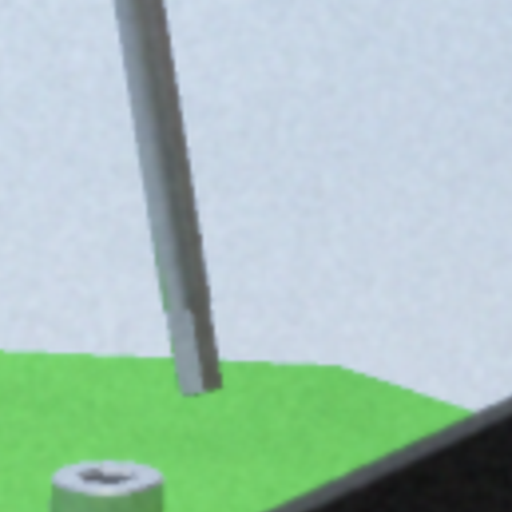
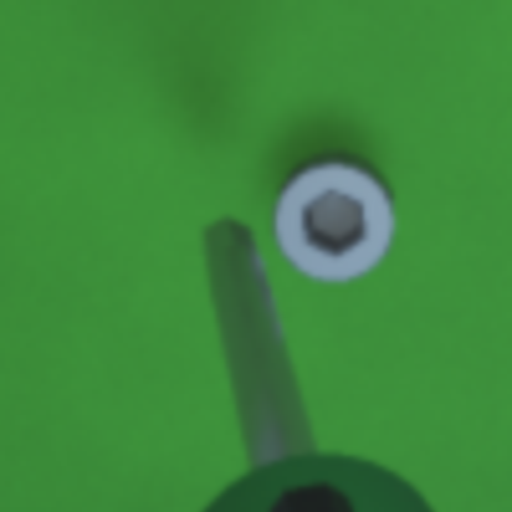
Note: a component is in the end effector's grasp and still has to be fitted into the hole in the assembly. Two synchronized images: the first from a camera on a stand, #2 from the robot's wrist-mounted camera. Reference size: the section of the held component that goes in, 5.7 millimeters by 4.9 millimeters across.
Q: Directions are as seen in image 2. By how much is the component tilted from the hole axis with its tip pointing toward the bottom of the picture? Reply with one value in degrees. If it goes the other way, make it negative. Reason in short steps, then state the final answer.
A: Tip at (226, 240)
50 mm back along its center line: (276, 432)
If it were straight, that would be at (172, 373)
The difference has a component of 63.1 px toward the bottom of the picture
At about 12.07 px/mm, that's 63.1 / 12.07 = 5.2 mm
Its tail end leans asin(5.2 / 50) = 6° that way, so its tip points toward the top of the picture
Final answer: -6
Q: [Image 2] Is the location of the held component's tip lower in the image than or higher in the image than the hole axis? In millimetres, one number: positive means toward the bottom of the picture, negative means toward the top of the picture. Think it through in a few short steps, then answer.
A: Tip at (226, 240), hole at (333, 223)
Gap along the axis ≈ 9.6 mm
Pushed straight in, it lands at (234, 221)
Its miss has a component of 1.5 px toward the top of the picture
Scale that way ≈ 9.16 px/mm
Offset = 1.5 / 9.16 = 0.2 mm
Final answer: -0.2
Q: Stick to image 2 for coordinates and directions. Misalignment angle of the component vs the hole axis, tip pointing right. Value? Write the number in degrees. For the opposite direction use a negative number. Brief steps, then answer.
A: Tip at (226, 240)
50 mm back along its center line: (276, 432)
If it were straight, that would be at (172, 373)
The difference has a component of 101.9 px right
At about 12.58 px/mm, that's 101.9 / 12.58 = 8.1 mm
Its tail end leans asin(8.1 / 50) = 9° that way, so its tip points left
Final answer: -9
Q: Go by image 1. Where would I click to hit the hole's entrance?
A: (107, 475)
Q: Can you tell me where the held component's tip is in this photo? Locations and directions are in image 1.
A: (200, 392)
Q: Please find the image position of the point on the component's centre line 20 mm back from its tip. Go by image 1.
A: (173, 220)
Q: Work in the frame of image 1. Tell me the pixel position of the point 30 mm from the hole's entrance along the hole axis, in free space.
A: (111, 219)
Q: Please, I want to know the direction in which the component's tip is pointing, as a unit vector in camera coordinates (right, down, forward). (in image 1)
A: [0.19, 0.94, 0.28]
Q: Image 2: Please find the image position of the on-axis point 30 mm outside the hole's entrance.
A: (322, 288)
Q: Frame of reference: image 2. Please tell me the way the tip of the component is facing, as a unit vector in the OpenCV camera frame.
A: [-0.16, -0.34, 0.93]
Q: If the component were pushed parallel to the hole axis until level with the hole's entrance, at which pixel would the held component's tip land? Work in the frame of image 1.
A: (199, 472)
